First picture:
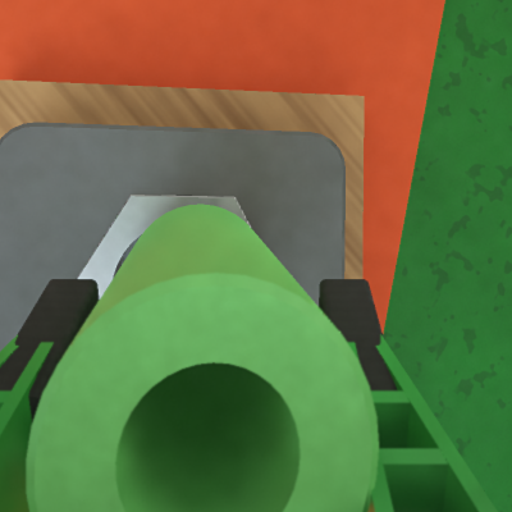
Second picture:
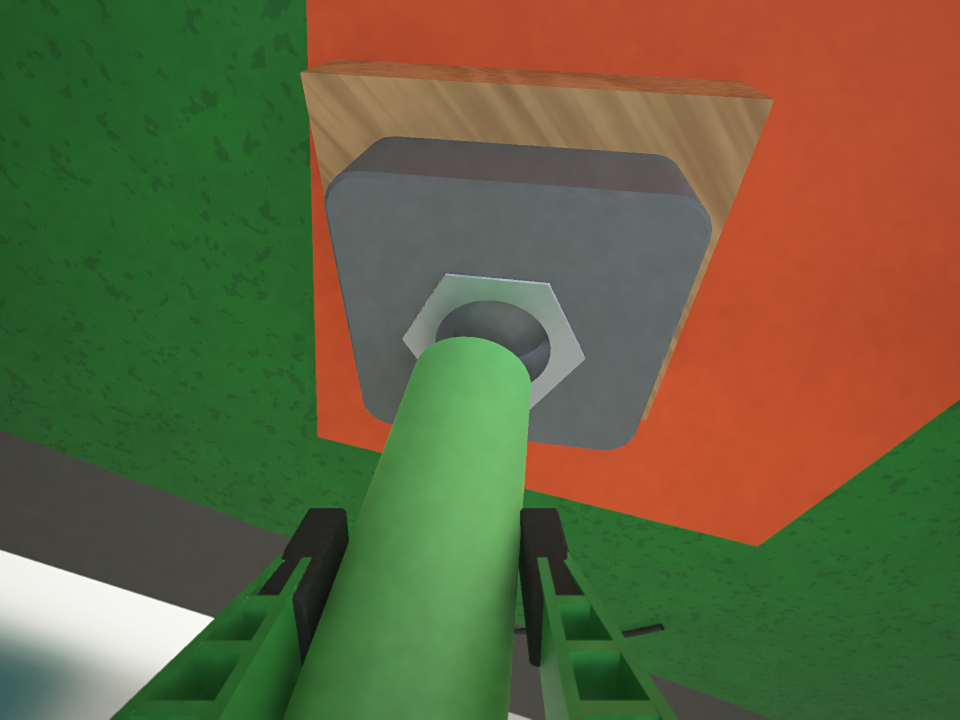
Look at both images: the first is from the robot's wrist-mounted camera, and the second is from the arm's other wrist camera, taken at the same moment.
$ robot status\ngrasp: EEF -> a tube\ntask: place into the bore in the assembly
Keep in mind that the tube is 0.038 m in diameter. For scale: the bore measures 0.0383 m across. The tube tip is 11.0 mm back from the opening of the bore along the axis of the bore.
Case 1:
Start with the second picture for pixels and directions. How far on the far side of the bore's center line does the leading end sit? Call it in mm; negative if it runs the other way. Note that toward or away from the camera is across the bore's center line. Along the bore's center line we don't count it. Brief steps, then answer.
The second picture: leading end at x=471, y=383, bore at x=492, y=349
The first picture: leading end at x=198, y=274, bore at x=179, y=288
Let g be the gap along the axis, d the offset away from the second picture's camera, and s the offset to the right in the second picture
s ≈ -4.4 mm
In the second picture it looks 12.0 mm out along the axis: 0.63 g + 0.77 d + 0.02 s = 12.0
In the first picture it looks -3.8 mm out along the axis: 0.21 g - 0.97 d - 0.07 s = -3.8
Solving: g = 11.1 mm, d = 6.6 mm
Answer: 6.6
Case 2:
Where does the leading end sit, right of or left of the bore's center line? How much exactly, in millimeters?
4.4 mm left
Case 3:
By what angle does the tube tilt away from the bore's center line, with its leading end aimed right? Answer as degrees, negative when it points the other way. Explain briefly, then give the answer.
Leading end at x=471, y=383
50 mm back along its center line: x=440, y=527
If it were straight, that would be at x=440, y=527
The difference has a component of 0.0 px left
At about 4.21 px/mm, that's 0.0 / 4.21 = 0.0 mm
Its tail end leans asin(0.0 / 50) = 0° that way
Answer: 0
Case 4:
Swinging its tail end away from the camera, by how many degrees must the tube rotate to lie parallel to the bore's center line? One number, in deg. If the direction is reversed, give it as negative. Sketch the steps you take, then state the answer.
Leading end at x=471, y=383
50 mm back along its center line: x=440, y=527
If it were straight, that would be at x=440, y=527
The difference has a component of 0.0 px towards the camera
At about 2.13 px/mm, that's 0.0 / 2.13 = 0.0 mm
Its tail end leans asin(0.0 / 50) = 0° that way
Answer: 0
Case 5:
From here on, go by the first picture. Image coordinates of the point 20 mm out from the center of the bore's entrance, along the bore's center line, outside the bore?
x=177, y=306
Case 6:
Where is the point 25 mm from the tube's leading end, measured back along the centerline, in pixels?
x=199, y=296
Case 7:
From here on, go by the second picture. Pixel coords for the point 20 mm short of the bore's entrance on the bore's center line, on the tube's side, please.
x=484, y=391
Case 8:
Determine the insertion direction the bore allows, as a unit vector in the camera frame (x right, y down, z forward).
[0.13, -0.64, 0.76]
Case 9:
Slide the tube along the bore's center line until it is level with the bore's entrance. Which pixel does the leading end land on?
x=476, y=361
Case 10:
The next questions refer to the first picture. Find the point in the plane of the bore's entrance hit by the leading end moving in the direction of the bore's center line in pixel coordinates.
x=197, y=267
